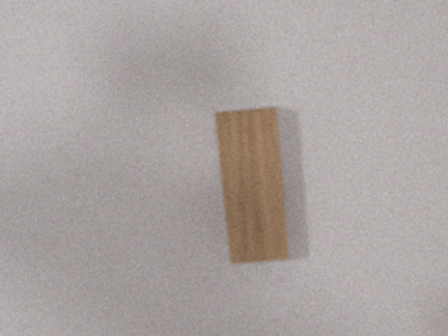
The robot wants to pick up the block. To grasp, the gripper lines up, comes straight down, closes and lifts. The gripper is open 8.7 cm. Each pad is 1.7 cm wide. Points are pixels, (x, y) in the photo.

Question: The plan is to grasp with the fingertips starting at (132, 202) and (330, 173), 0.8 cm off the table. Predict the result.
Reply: It's held firmly, and lifts cleanly.
